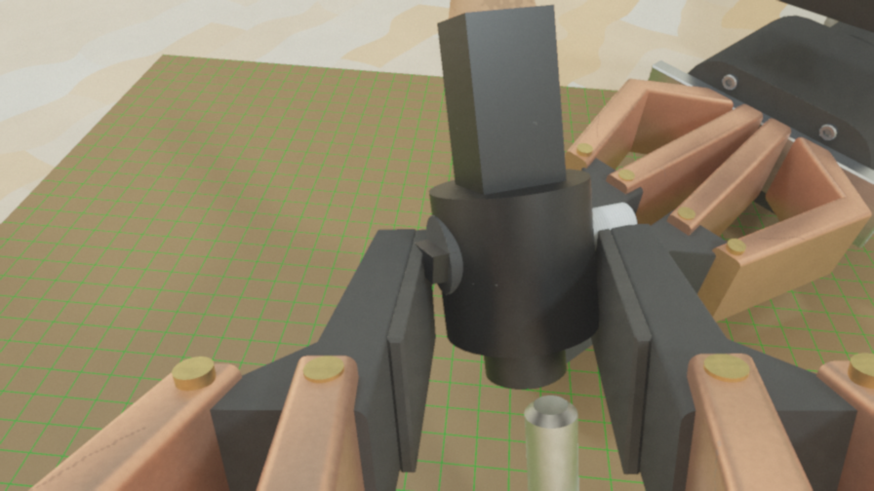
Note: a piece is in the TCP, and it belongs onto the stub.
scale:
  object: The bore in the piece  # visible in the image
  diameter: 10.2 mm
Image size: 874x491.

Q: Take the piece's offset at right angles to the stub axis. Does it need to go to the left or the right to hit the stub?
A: right
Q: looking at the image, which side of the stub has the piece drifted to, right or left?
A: left
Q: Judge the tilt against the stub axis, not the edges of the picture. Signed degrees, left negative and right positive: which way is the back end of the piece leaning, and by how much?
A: -3°
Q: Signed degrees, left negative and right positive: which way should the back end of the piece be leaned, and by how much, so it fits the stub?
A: +3°
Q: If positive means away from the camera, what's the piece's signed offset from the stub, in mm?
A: +1 mm
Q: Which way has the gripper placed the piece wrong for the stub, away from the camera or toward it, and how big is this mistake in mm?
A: Away from the camera, 1 mm.
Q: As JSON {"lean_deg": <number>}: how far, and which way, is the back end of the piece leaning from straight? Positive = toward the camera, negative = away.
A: {"lean_deg": -5}
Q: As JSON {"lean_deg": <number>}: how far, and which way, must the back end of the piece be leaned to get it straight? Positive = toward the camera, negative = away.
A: {"lean_deg": 5}
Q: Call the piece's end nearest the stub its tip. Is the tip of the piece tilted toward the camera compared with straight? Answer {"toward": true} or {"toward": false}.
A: {"toward": true}
